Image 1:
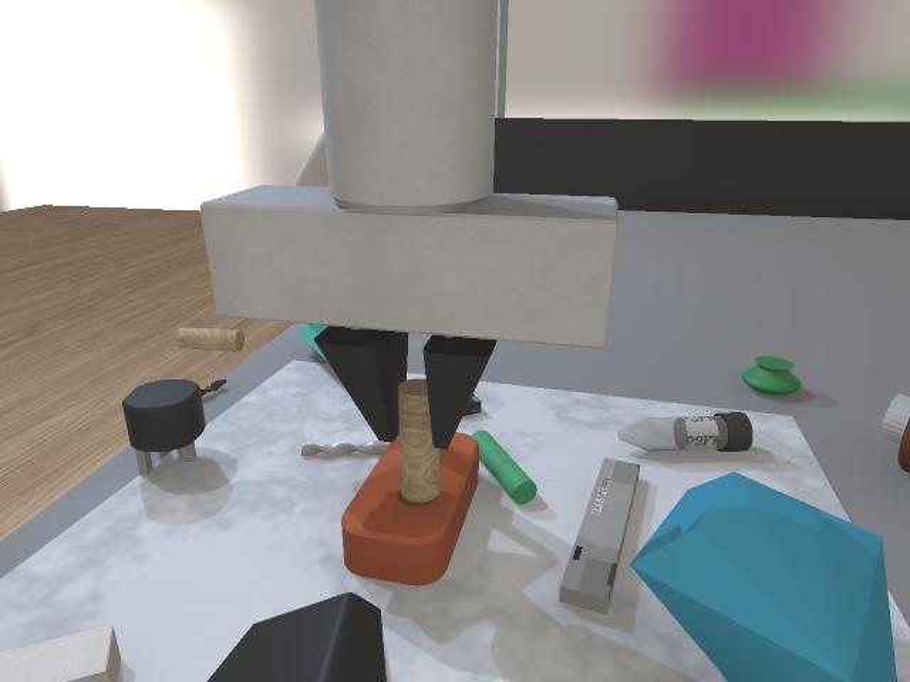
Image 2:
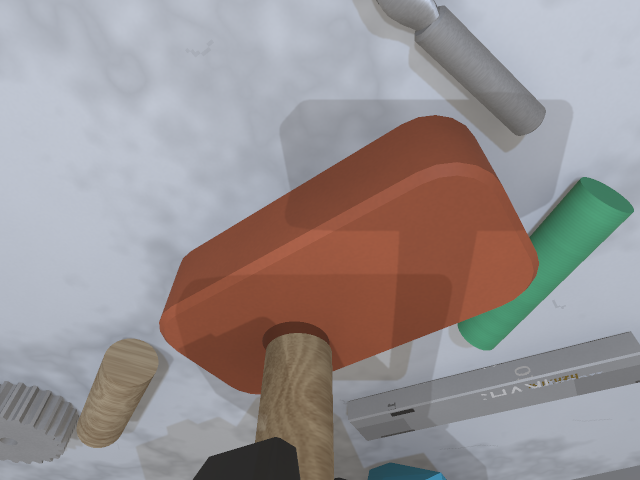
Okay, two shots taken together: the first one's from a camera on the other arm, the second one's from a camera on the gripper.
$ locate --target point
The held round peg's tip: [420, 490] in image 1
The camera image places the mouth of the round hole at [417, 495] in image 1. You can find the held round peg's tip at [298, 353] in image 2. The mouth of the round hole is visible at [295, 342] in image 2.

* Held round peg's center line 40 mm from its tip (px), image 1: [418, 406]
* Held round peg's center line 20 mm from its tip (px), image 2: [294, 432]
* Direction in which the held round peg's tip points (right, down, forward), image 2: [0.01, -0.65, 0.76]
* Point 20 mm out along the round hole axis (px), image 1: [416, 454]
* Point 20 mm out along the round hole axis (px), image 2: [291, 418]
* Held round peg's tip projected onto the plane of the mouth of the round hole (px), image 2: [299, 345]
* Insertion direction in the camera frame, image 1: [-0.01, 0.94, 0.35]
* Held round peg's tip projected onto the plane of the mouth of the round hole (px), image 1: [420, 495]

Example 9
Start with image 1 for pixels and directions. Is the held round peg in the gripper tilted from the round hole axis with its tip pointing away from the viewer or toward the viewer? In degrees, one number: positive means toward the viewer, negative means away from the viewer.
0

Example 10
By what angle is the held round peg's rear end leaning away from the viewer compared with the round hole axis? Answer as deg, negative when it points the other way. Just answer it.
0
